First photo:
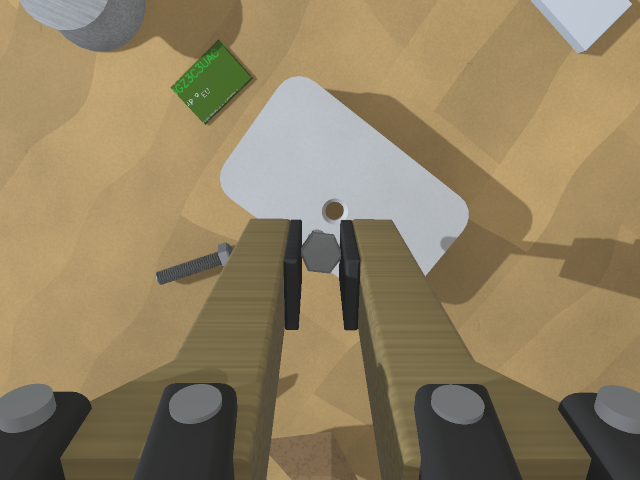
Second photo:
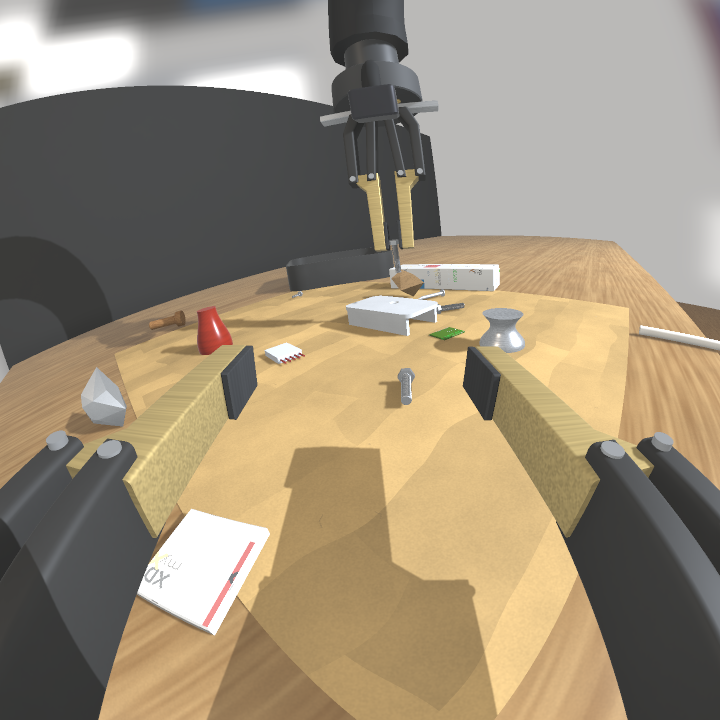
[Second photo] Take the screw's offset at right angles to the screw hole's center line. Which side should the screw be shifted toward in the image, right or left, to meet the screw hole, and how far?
Left, 5.8 mm
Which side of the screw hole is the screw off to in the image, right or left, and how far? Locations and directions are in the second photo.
Right, 5.8 mm
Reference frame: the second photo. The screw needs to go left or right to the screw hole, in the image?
Left
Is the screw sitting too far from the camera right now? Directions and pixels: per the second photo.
Yes
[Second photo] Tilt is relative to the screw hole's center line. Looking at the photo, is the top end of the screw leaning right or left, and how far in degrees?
Left, 2°
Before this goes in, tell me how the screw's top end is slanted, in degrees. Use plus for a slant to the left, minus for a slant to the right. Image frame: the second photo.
+2°
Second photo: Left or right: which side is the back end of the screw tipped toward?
Left
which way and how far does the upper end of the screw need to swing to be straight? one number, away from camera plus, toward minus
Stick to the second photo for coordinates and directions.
+5°
